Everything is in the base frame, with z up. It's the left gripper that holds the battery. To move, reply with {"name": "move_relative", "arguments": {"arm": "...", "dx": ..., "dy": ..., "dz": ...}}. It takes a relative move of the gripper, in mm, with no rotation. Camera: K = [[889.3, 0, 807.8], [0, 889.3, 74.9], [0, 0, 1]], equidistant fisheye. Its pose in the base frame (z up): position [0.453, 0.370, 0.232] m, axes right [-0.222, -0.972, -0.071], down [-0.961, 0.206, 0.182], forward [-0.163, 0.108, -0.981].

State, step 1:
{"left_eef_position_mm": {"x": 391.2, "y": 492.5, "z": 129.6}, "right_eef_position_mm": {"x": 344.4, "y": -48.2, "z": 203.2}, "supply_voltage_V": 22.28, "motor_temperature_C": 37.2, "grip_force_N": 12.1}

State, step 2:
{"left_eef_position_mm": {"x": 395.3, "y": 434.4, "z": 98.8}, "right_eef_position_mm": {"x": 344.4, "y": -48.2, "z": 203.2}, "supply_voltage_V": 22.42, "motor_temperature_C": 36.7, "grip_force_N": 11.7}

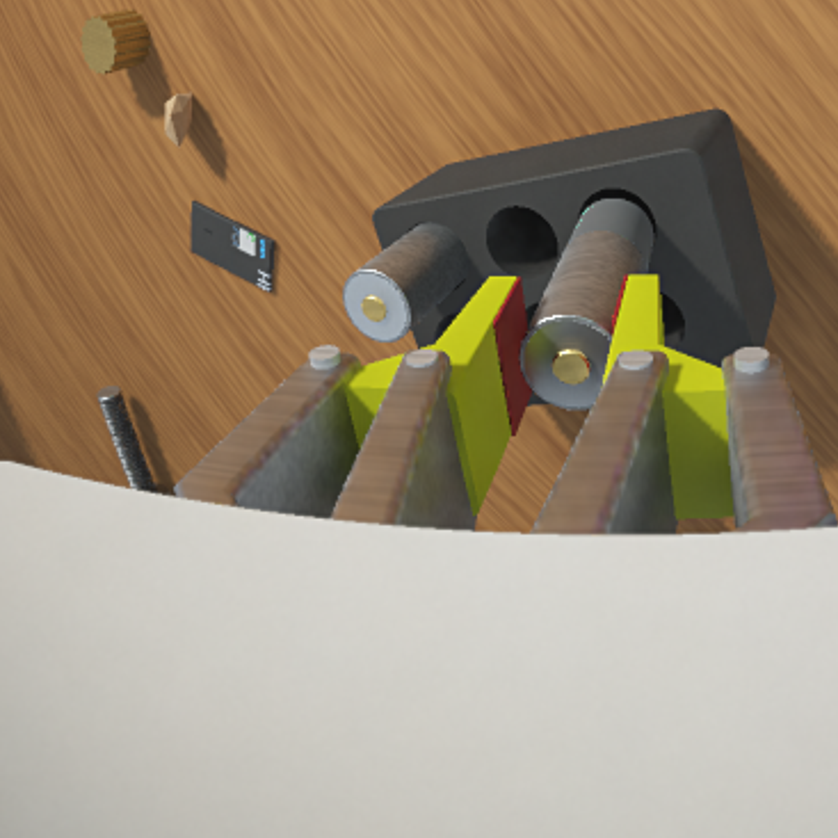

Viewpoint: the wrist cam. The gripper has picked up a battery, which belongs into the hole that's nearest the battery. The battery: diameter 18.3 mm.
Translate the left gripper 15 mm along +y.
{"name": "move_relative", "arguments": {"arm": "left", "dx": 0.0, "dy": 15.0, "dz": 0.0}}
